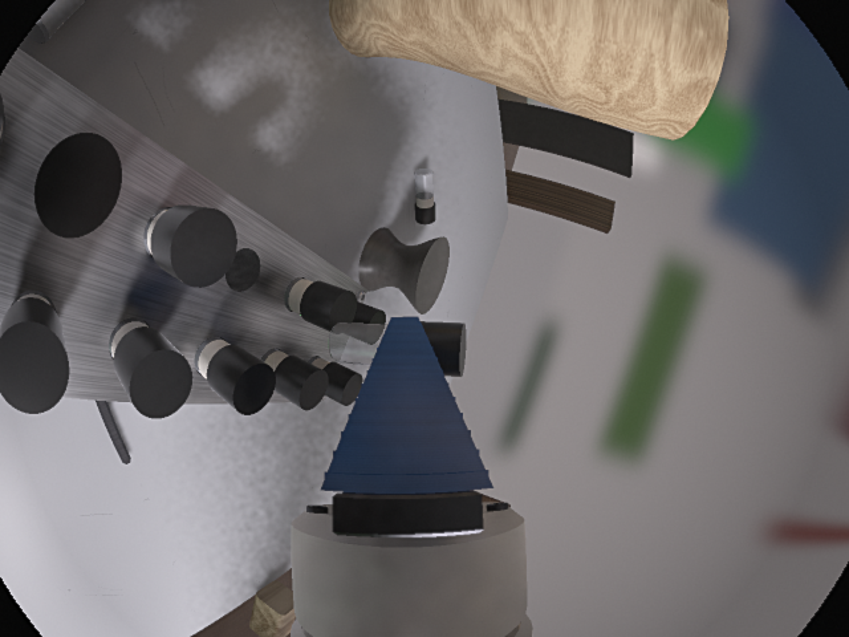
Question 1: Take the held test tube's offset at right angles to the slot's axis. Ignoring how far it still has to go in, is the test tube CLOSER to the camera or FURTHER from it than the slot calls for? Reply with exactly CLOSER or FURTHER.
FURTHER
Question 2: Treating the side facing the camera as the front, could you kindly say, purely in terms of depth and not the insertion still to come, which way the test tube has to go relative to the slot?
Toward the front
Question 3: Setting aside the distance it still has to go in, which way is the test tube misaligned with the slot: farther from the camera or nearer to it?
Farther
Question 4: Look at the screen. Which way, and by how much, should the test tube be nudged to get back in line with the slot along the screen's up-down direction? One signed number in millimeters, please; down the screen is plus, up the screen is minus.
-9 mm
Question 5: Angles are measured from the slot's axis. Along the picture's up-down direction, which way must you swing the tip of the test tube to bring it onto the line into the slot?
Upward
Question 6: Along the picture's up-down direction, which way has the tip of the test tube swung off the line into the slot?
Downward
